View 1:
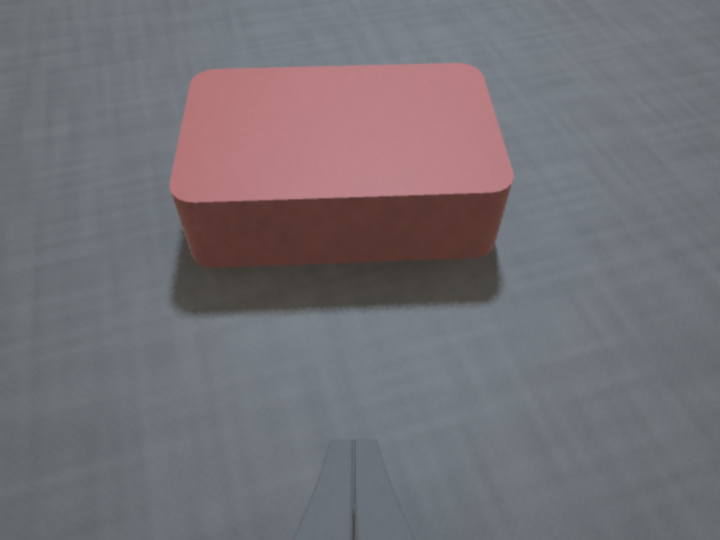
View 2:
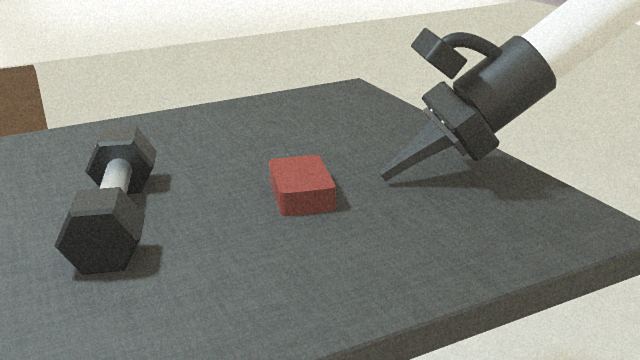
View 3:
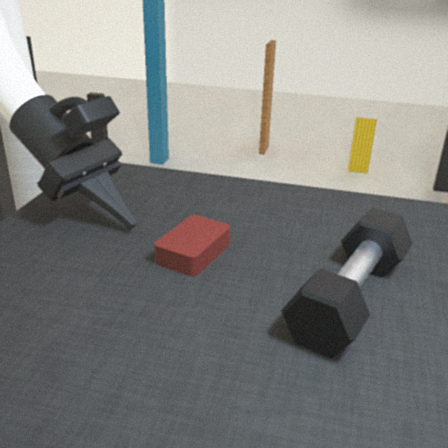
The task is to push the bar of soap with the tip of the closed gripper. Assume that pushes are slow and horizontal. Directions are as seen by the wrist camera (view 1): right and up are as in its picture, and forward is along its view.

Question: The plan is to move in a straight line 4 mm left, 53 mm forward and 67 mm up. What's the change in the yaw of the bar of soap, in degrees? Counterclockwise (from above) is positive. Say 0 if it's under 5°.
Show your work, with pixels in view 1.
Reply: The push goes from (353, 459) to (342, 158).
In view 1, it goes mostly up.
The center of mass is at (341, 160). Projected to the push's height, it's at (341, 165).
The push's line passes through the center of mass.
Pushing up, through the center of mass, slides it with almost no turn.
Answer: 0

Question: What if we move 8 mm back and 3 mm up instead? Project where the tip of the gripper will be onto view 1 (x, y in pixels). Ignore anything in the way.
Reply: (353, 455)

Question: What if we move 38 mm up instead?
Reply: (353, 258)
